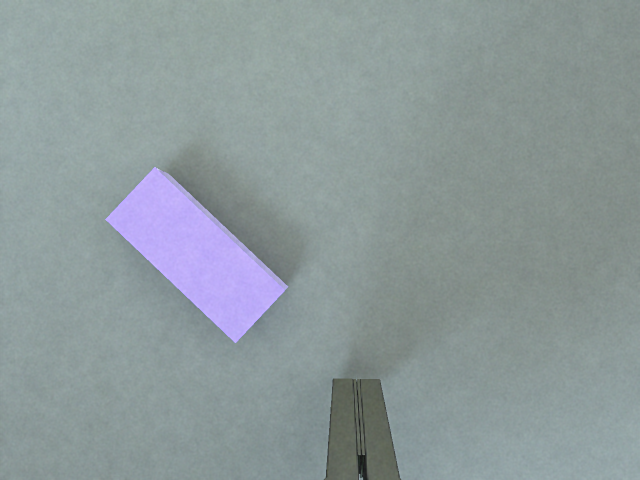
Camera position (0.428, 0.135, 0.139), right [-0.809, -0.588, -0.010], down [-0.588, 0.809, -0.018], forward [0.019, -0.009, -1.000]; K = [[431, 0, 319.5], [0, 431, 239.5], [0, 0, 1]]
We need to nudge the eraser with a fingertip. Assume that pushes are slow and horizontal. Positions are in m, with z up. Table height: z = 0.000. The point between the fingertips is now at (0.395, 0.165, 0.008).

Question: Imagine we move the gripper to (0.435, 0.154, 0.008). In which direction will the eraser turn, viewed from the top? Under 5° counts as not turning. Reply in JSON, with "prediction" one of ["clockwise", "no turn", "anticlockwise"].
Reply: {"prediction": "anticlockwise"}

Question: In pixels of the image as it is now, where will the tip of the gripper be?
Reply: (268, 282)

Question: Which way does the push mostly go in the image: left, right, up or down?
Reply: up

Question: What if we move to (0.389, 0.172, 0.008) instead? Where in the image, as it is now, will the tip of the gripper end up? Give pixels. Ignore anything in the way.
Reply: (357, 420)

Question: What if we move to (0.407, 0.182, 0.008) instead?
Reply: (288, 412)
